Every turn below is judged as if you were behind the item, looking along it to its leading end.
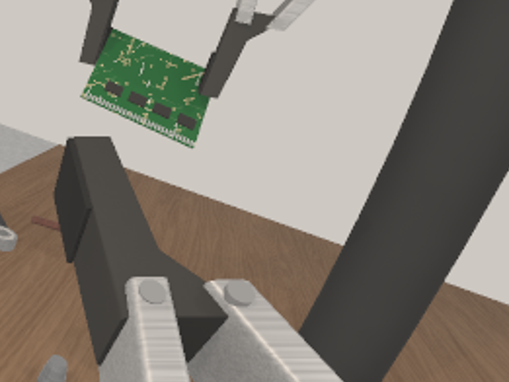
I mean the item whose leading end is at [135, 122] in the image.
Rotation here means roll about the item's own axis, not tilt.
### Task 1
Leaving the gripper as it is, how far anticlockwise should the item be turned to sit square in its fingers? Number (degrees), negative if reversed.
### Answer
-13
